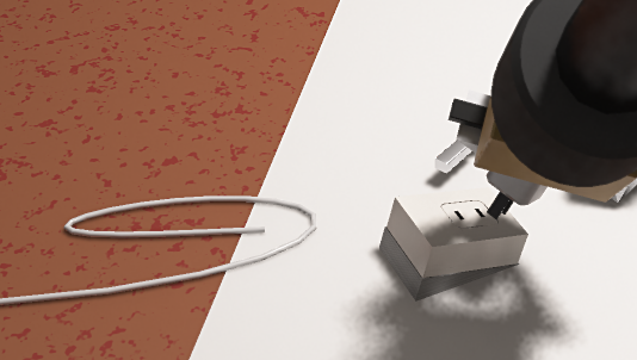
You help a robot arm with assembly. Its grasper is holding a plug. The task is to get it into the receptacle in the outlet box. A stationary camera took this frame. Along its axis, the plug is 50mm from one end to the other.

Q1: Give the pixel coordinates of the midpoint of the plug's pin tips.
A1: (495, 213)
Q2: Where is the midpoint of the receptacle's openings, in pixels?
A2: (469, 214)
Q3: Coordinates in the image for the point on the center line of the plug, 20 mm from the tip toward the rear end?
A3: (516, 181)
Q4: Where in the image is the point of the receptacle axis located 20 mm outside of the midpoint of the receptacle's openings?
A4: (479, 182)
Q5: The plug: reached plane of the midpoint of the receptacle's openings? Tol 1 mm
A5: no
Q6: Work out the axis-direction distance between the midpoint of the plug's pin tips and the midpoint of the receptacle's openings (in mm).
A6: 14.1 mm
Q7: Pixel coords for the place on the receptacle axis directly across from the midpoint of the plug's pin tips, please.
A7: (476, 192)
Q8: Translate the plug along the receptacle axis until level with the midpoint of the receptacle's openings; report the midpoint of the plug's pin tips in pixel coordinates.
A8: (488, 235)
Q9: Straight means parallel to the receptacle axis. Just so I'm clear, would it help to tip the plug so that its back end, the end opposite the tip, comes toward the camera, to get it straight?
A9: Yes
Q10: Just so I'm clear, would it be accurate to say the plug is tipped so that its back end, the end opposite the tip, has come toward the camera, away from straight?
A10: No
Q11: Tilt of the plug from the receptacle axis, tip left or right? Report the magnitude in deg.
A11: left, 14°
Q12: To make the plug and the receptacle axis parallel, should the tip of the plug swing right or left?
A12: right
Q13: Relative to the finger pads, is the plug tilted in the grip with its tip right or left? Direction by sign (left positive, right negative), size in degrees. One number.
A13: 15
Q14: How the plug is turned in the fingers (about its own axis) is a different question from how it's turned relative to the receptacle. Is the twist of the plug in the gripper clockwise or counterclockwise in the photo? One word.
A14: clockwise
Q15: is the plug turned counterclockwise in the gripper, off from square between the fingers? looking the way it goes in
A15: no
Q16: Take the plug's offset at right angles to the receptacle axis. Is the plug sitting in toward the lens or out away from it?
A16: in
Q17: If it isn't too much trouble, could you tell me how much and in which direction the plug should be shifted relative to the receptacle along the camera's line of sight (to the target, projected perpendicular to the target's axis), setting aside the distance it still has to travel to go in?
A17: 13.6 mm away from the camera
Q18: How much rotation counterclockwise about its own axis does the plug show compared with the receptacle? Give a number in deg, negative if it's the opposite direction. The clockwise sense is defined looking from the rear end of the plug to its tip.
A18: 31
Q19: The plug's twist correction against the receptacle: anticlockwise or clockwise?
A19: The twist correction is clockwise.
